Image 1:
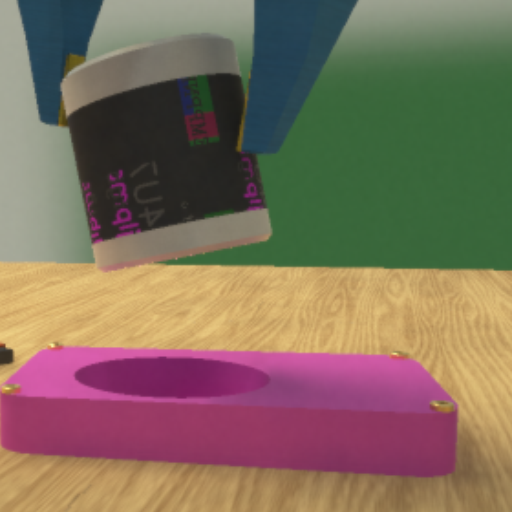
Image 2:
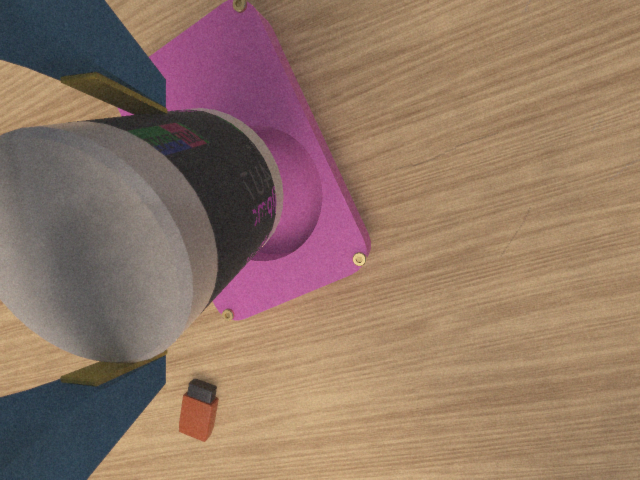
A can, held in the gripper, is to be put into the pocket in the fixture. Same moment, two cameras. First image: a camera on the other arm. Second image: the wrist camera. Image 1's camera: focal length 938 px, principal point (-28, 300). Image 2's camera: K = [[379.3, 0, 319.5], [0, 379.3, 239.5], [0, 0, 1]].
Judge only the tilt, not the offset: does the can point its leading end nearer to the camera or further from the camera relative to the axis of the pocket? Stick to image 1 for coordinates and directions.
nearer

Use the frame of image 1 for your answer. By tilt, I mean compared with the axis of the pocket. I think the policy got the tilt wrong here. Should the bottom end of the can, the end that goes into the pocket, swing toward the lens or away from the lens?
away

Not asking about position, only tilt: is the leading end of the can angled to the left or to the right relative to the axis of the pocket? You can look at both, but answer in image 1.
right

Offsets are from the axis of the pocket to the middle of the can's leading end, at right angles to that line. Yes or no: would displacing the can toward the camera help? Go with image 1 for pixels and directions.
No

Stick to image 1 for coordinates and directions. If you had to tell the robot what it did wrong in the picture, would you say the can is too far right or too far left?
I'd say it's too far right.
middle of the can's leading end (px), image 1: (183, 256)
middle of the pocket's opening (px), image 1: (170, 375)
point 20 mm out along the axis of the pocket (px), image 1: (170, 318)
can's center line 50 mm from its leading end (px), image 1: (154, 110)
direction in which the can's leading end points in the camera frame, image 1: [0.19, 0.98, 0.00]
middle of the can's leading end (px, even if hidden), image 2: (212, 188)
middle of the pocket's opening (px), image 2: (256, 195)
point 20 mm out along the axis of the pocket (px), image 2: (238, 197)
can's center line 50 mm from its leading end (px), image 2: (121, 235)
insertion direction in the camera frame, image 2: [0.24, -0.16, 0.96]
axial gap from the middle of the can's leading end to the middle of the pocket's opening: 41.2 mm
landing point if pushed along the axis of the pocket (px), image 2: (255, 185)
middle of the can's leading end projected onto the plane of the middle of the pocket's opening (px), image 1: (183, 377)

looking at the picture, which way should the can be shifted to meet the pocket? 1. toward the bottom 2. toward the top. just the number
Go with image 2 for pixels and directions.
1

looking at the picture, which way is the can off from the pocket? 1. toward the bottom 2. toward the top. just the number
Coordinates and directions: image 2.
2
